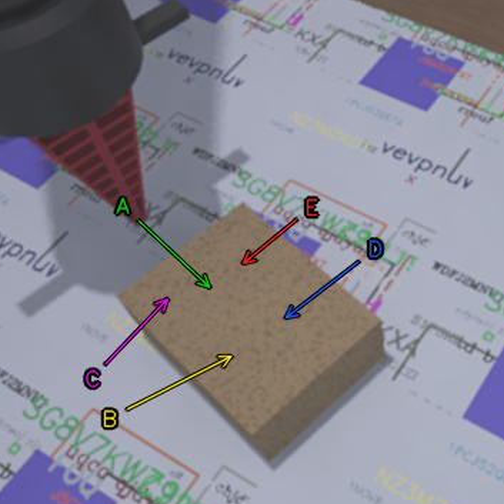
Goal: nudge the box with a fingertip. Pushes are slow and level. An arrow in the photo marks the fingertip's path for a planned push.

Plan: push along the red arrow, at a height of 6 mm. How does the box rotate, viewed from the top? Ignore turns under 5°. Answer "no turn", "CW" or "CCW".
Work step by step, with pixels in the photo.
The push goes from [296, 219] to [243, 263].
In the photo, it goes mostly left.
The center of mass is at [255, 326]. Projected to the push's height, it's at [260, 339].
The push's line passes above the center of mass.
Pushing left, above the center of mass, turns it counterclockwise.
Answer: CCW
